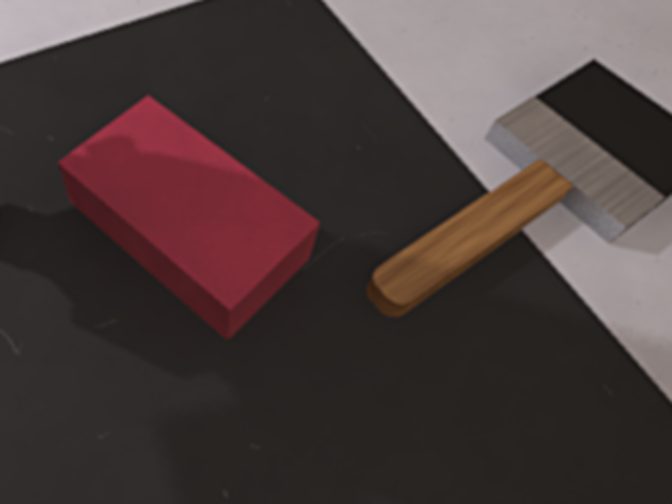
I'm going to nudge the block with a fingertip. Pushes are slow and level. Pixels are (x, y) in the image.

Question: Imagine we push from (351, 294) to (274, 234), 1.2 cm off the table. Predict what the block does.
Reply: It slides, and turns counterclockwise by about 5° (seen from above).
